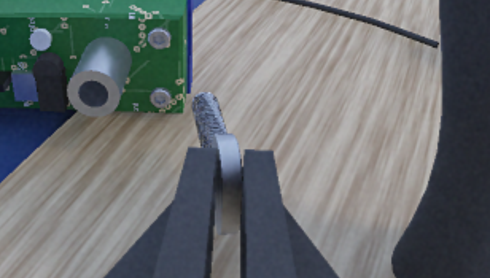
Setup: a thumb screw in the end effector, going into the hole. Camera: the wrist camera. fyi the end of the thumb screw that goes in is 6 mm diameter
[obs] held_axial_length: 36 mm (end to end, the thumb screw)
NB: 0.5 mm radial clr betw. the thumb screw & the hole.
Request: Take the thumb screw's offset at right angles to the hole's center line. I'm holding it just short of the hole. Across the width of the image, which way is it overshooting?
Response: To the right.
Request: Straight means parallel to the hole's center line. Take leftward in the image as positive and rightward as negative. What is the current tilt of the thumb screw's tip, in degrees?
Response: 10.6°
